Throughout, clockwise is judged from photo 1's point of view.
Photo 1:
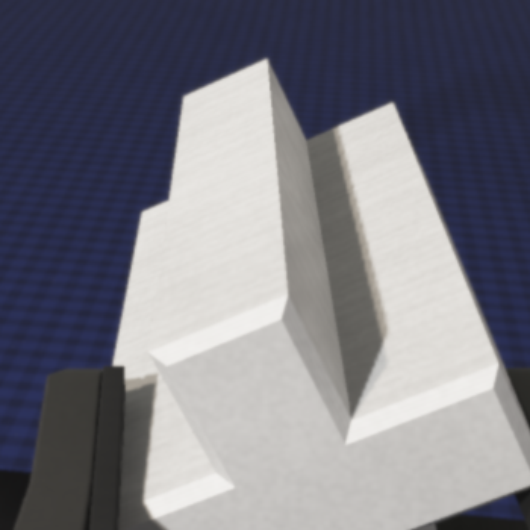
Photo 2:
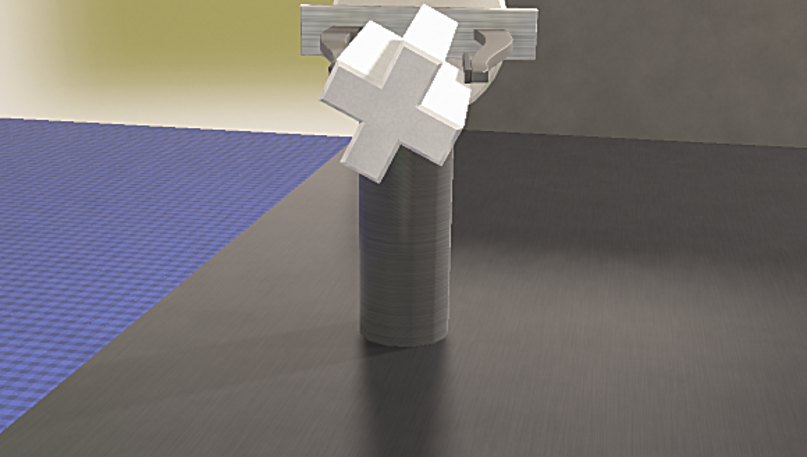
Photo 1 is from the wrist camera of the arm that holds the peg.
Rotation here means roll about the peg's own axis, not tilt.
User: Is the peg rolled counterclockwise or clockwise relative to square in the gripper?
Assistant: Counterclockwise
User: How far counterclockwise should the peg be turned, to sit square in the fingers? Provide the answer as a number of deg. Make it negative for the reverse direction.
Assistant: -27
